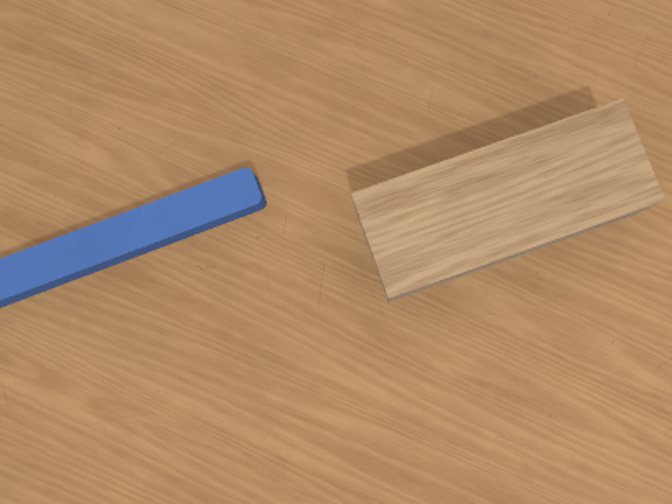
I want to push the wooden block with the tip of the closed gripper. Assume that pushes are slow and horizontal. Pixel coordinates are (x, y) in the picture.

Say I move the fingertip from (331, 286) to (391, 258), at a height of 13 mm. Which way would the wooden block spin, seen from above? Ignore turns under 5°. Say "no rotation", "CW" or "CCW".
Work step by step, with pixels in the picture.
In the picture, it goes mostly right.
The center of mass is at (500, 205). Projected to the push's height, it's at (497, 208).
The push's line passes through the center of mass.
Pushing right, through the center of mass, slides it with almost no turn.
Answer: no rotation
